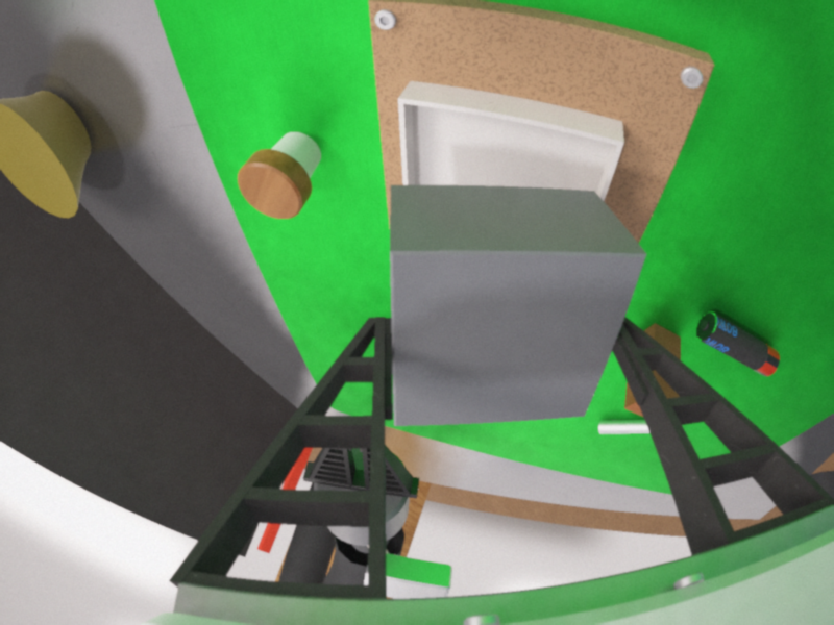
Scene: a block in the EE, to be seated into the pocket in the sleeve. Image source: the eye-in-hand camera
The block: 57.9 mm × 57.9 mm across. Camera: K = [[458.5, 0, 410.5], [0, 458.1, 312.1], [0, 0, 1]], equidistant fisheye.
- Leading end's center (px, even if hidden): (486, 272)
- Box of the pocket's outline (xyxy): [403, 103, 617, 280]
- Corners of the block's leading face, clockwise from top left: (392, 186), (591, 191), (555, 338), (394, 342)
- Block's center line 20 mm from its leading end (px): (498, 313)
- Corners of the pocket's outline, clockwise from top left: (403, 103), (617, 145), (569, 280), (410, 243)
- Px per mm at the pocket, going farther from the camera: 2.2
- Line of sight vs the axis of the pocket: 42°
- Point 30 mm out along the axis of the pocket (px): (479, 268)
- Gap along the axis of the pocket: 24.3 mm
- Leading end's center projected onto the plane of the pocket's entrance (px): (501, 219)
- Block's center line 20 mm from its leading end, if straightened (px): (471, 325)
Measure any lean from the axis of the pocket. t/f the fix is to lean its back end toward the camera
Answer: false
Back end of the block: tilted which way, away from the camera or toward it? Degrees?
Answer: Toward the camera, 20°
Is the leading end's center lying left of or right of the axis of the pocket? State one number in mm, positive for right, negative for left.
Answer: +2.5
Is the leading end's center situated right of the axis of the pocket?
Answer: Yes
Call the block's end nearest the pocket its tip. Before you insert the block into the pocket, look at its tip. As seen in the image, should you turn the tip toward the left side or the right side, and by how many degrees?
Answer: The right side, 18 degrees
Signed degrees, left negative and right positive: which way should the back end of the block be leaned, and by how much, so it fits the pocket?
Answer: -18°
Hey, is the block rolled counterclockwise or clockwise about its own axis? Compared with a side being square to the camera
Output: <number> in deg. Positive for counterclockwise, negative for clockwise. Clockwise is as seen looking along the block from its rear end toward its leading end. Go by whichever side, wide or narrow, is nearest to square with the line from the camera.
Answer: -20
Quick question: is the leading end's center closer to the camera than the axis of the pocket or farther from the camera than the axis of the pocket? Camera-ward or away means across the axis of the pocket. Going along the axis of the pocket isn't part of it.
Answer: Farther
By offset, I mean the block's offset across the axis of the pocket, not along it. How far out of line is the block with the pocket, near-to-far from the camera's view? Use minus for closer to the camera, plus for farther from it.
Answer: +7.8 mm
